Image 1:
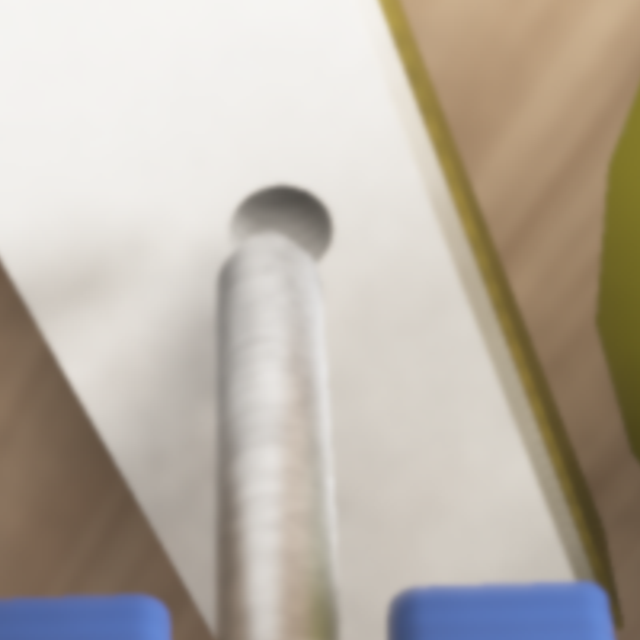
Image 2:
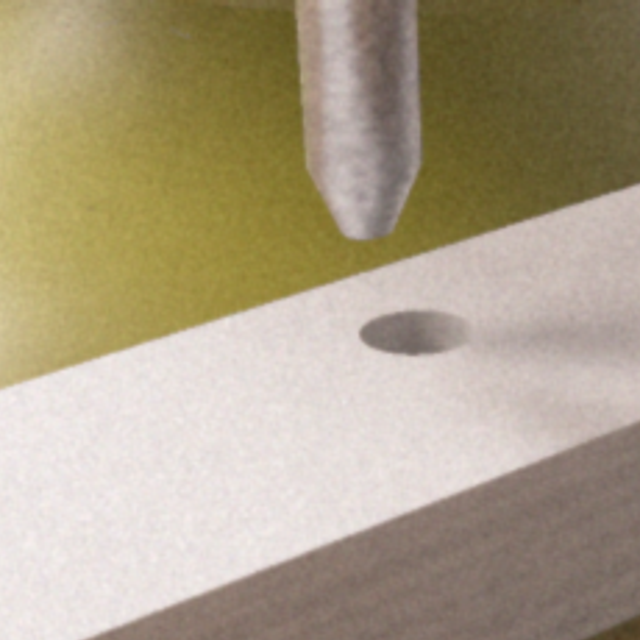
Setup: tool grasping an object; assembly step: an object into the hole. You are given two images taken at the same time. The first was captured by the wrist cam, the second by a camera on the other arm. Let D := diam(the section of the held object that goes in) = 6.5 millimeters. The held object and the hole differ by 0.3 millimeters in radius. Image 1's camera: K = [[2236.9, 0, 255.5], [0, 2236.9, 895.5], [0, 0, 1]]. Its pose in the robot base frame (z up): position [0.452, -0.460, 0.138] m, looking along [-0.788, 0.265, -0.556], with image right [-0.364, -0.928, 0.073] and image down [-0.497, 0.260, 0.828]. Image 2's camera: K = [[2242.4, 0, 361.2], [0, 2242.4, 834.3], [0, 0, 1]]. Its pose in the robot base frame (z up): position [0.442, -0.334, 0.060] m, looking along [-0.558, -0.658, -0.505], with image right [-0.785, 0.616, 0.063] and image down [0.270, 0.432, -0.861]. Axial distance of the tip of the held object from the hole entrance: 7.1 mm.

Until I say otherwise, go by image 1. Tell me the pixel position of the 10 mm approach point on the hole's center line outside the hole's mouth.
(286, 320)
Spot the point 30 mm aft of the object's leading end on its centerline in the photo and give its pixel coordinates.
(276, 557)
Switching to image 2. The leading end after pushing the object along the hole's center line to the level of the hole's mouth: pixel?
(371, 346)
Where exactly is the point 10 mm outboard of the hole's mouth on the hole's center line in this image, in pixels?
(413, 167)
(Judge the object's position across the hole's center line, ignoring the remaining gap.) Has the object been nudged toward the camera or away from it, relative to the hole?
Toward it
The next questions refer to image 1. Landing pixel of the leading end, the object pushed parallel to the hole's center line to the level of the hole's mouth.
(264, 189)
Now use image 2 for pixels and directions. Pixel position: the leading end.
(367, 229)
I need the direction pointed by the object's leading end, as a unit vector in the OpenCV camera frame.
[0.05, 0.81, 0.59]
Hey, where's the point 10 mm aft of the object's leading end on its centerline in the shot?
(358, 53)
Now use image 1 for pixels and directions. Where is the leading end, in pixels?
(267, 251)
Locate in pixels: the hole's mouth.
(281, 231)
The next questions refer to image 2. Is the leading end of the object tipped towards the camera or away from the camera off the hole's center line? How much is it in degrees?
away, 1 degree
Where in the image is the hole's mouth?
(416, 332)
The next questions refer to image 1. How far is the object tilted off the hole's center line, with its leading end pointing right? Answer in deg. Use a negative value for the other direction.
1
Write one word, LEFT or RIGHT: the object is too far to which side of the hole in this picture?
LEFT
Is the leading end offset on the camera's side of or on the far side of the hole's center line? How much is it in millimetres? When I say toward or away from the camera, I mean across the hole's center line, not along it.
camera's side, 3.2 mm
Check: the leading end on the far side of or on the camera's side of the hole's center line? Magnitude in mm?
camera's side, 3.2 mm
